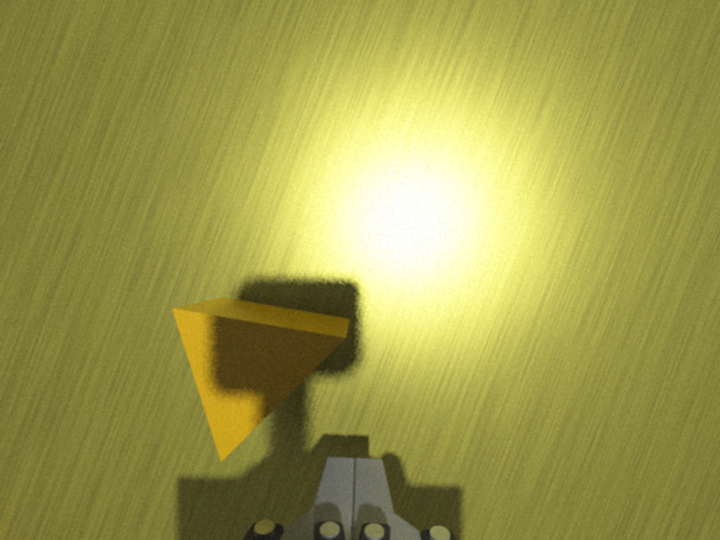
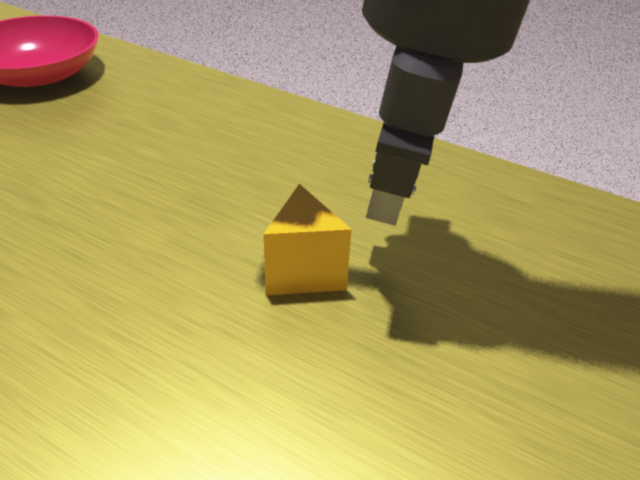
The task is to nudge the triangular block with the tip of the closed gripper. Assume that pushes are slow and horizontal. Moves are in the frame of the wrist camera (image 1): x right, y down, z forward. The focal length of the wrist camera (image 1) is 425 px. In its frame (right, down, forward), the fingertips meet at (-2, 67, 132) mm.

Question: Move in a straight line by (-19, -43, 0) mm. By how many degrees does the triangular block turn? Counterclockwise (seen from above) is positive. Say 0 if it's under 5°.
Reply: 38

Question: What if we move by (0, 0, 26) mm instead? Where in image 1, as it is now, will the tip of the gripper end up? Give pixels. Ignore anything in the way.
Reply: (354, 449)
